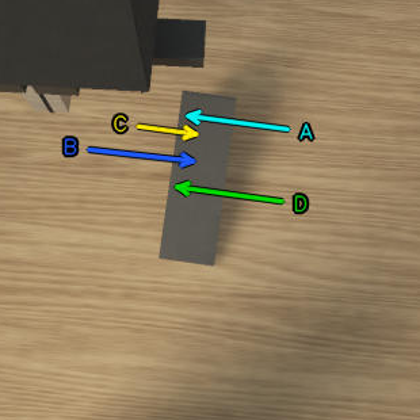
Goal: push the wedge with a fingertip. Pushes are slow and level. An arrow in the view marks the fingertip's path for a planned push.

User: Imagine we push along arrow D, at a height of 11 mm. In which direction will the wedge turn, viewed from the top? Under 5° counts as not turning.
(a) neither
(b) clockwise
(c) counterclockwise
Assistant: b
